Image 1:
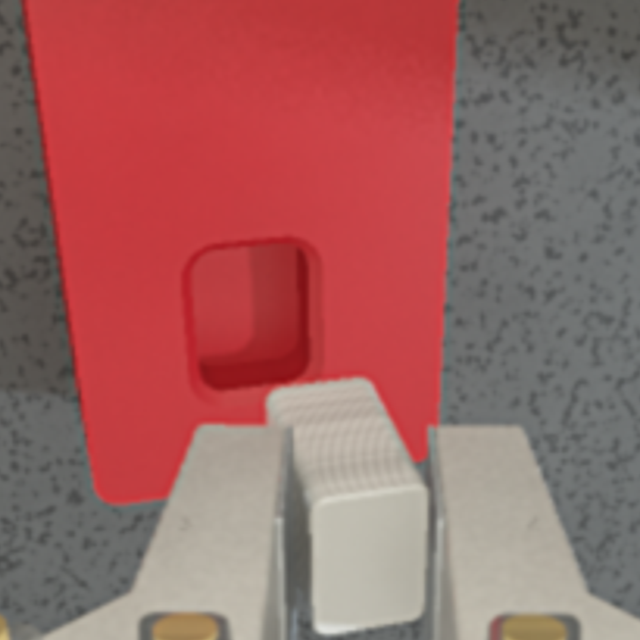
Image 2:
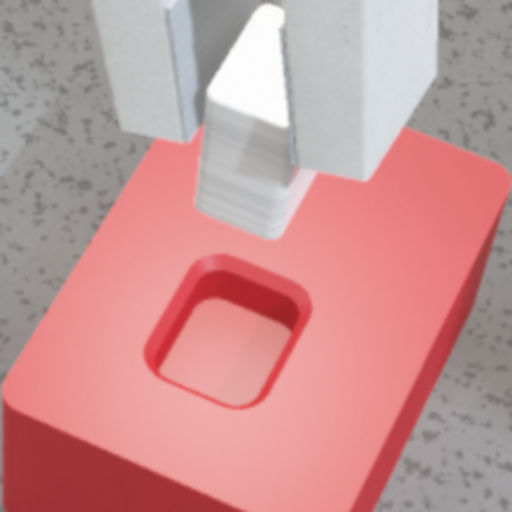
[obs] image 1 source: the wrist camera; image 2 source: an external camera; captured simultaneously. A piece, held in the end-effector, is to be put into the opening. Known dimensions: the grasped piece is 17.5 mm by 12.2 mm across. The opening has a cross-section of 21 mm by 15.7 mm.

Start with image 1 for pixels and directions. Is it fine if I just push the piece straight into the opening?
Yes. It's lined up and straight, so guide it straight in.
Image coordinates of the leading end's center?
(319, 448)
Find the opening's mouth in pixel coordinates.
(255, 324)
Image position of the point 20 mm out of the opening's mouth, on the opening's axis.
(286, 397)
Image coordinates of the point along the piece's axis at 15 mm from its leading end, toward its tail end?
(353, 522)
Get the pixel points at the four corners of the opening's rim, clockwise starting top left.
(191, 257), (310, 245), (313, 385), (202, 400)
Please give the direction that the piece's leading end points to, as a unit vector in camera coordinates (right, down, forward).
[-0.26, -0.58, 0.77]
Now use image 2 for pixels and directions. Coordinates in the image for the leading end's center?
(260, 180)
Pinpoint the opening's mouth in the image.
(228, 329)
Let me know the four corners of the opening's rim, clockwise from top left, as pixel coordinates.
(209, 255), (308, 297), (249, 407), (146, 362)
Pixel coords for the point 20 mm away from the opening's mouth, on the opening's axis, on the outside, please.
(241, 245)
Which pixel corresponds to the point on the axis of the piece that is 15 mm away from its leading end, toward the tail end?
(272, 104)
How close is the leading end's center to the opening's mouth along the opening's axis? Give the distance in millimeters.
34 mm
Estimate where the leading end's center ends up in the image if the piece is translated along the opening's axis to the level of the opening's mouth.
(237, 327)
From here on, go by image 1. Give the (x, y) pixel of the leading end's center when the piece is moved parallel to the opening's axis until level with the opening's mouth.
(261, 317)
